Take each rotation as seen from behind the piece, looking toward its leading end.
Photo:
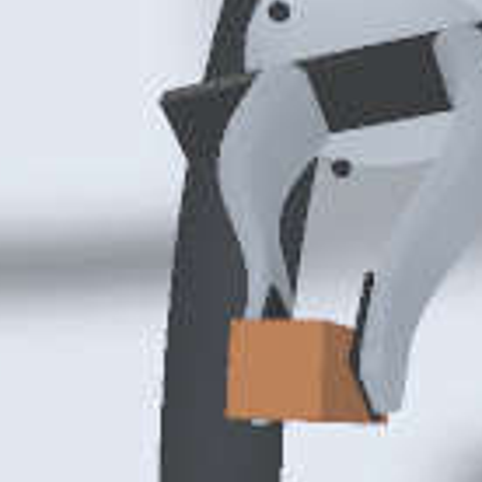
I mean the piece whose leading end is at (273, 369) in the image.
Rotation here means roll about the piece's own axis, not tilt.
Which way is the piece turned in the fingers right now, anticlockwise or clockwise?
anticlockwise
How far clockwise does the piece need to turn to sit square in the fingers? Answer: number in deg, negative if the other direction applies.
7.0
